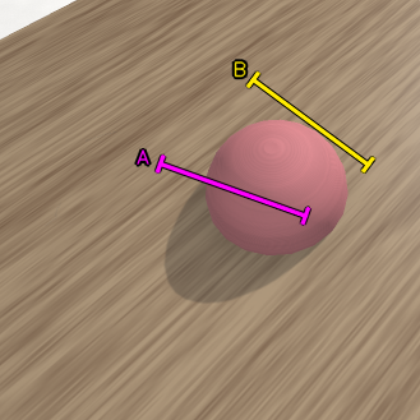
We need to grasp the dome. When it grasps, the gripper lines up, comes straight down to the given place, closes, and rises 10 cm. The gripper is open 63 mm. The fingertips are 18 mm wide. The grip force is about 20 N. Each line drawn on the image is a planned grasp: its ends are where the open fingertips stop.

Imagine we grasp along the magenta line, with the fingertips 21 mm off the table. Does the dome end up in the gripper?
No
